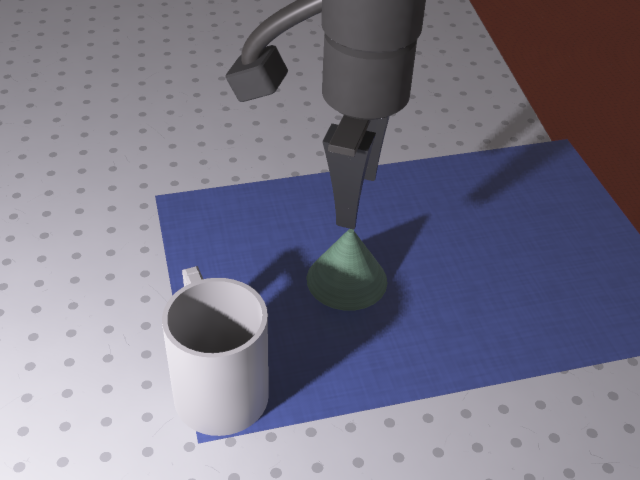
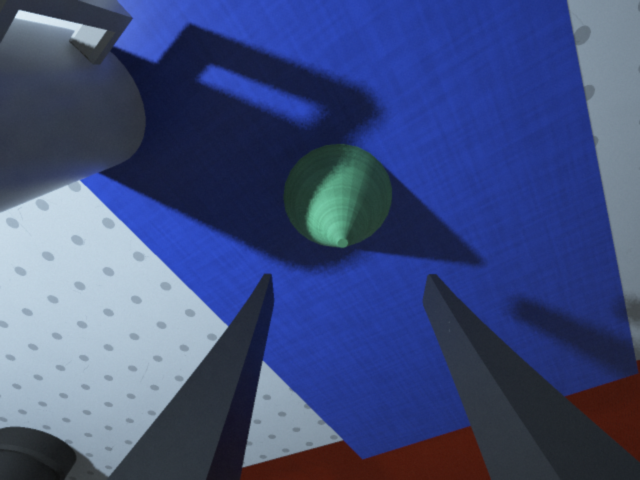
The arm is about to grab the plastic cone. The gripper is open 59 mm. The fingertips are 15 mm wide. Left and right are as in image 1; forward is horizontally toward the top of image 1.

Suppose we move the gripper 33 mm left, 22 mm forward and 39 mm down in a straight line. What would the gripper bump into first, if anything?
Nothing
